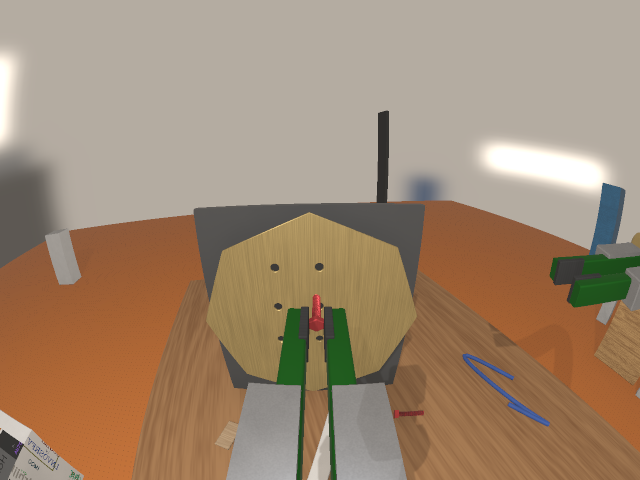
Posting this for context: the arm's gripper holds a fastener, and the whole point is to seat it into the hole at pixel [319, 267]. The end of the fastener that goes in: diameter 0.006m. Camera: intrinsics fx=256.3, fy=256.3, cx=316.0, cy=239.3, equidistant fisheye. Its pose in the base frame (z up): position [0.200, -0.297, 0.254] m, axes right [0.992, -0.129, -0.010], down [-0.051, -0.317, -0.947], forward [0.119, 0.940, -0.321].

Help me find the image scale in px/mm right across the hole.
1.3
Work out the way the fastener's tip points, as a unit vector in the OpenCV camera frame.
[0.00, -0.35, 0.94]
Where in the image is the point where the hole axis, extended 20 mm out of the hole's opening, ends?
[320, 279]
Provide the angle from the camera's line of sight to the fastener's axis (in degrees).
33.5°
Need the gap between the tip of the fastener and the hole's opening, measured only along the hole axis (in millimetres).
13.0 mm
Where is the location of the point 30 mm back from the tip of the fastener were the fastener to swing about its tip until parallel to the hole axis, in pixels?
[317, 321]
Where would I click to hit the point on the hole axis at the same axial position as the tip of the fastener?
[320, 274]
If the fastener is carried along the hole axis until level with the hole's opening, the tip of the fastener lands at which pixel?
[315, 288]
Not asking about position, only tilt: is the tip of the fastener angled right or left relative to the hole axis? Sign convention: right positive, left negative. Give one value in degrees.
1.9
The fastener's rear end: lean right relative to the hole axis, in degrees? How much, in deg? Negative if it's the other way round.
-1.9
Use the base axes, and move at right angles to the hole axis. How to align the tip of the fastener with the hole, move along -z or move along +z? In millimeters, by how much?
+z, 18.7 mm
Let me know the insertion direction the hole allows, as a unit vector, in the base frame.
[0.10, 1.00, 0.00]
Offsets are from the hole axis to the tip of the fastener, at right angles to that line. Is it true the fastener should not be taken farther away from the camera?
Yes
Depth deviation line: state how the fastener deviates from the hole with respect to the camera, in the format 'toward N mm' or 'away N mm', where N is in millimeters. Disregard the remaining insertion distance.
away 18.5 mm
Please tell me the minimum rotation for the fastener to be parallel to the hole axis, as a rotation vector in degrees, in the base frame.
[-2, 0, 2]
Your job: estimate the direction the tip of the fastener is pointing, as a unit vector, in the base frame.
[0.13, 0.99, 0.03]
